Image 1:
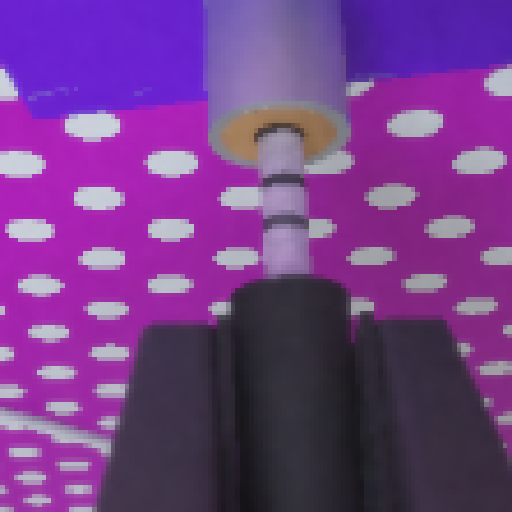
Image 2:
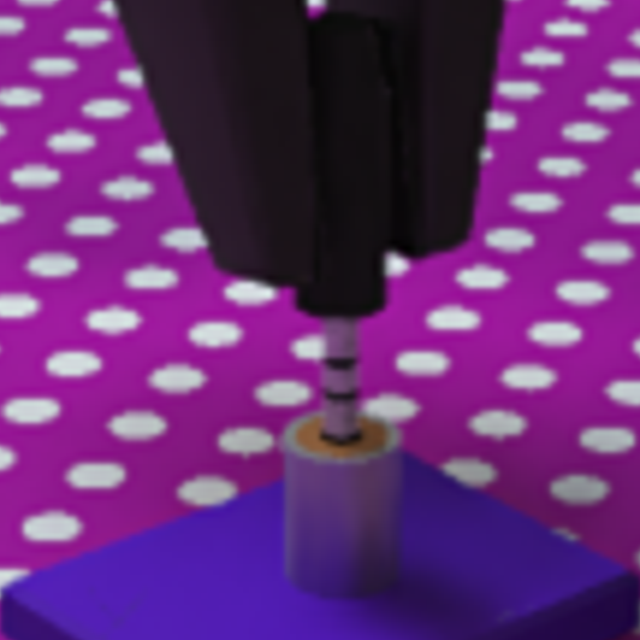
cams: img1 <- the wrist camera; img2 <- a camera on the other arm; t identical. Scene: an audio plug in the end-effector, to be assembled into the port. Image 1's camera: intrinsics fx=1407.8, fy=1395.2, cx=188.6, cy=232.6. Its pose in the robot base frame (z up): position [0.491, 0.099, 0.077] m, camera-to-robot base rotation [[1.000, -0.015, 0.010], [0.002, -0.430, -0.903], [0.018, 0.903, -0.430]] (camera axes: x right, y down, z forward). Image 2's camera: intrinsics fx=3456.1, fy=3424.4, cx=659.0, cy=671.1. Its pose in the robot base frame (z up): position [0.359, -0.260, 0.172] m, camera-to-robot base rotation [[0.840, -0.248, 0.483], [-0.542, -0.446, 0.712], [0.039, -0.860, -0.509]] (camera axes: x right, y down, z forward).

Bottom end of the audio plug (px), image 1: (280, 136)
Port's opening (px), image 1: (279, 135)
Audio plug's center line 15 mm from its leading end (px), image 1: (289, 311)
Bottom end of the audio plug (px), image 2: (341, 433)
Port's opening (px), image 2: (341, 435)
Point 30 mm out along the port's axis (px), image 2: (339, 144)
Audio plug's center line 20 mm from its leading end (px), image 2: (339, 242)
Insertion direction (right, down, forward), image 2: [-0.04, 0.86, 0.51]
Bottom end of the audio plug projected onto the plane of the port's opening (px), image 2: (341, 434)
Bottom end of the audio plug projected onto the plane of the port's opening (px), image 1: (280, 134)

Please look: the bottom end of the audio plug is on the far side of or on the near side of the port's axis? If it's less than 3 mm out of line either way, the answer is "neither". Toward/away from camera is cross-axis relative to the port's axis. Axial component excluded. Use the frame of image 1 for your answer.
neither

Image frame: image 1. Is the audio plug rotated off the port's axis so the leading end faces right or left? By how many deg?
0°

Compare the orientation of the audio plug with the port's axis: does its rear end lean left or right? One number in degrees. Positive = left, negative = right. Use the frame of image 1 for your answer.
0

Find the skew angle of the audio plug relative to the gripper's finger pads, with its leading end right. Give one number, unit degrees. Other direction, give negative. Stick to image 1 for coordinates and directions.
0
